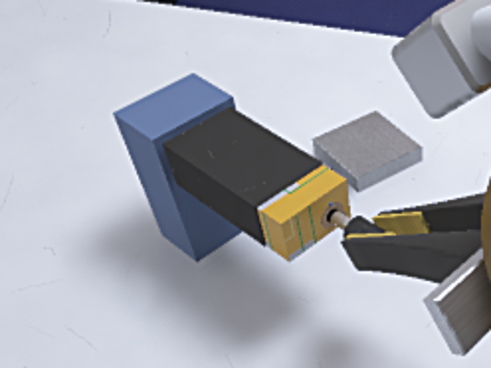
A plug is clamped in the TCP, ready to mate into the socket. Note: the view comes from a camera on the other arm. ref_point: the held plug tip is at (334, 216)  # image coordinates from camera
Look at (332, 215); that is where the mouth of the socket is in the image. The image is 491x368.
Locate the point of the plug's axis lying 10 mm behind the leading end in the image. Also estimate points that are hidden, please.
(352, 228)
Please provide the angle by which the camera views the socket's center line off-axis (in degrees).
55
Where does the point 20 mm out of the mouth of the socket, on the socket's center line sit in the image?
(368, 238)
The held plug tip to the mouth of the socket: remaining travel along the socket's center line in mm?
1.2 mm
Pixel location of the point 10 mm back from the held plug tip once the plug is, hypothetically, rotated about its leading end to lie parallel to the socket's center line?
(352, 228)
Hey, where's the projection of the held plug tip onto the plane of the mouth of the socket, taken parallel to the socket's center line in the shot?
(332, 215)
